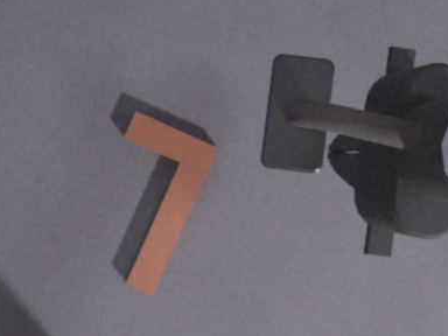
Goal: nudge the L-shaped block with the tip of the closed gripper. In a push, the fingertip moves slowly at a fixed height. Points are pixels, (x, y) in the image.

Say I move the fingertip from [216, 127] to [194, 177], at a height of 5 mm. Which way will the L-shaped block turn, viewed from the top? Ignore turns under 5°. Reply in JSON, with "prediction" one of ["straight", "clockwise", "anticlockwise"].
{"prediction": "clockwise"}
